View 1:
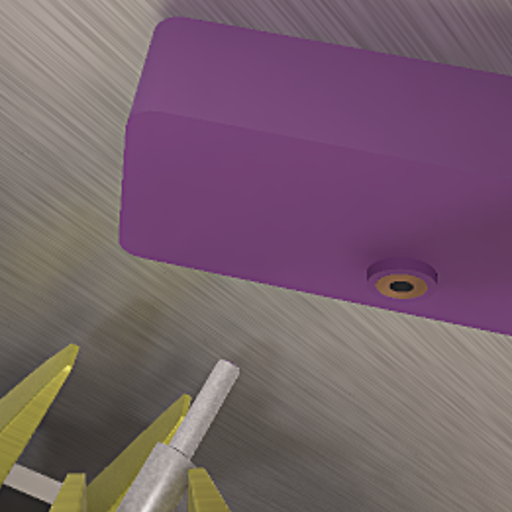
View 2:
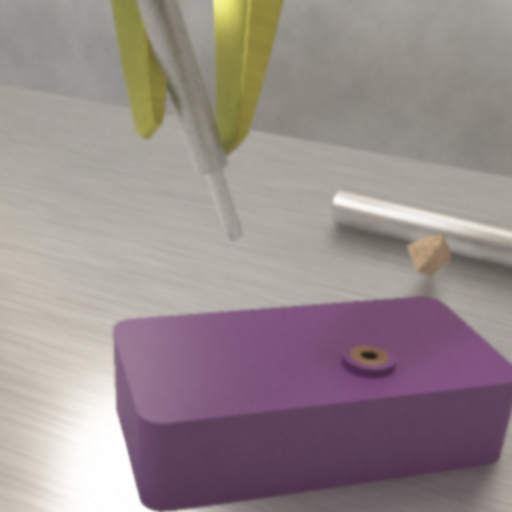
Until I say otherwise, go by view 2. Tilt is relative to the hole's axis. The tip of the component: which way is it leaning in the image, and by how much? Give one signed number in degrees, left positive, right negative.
-18°

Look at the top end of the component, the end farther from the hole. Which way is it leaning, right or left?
Left

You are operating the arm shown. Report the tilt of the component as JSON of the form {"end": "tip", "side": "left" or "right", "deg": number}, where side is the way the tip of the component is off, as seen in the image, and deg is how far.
{"end": "tip", "side": "right", "deg": 18}

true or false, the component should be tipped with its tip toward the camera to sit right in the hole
true

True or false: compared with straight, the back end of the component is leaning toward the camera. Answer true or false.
true

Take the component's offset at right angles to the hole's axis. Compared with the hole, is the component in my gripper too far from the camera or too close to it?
It's too close to the camera.

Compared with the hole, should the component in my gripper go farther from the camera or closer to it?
It should go farther from the camera.

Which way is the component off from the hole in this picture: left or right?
left
